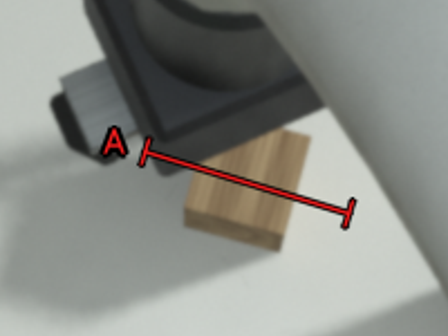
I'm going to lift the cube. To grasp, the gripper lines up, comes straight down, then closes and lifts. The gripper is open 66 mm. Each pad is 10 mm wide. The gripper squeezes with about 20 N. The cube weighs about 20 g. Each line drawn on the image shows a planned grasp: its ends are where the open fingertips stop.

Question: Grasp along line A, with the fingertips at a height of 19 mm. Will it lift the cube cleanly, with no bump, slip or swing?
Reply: Yes.
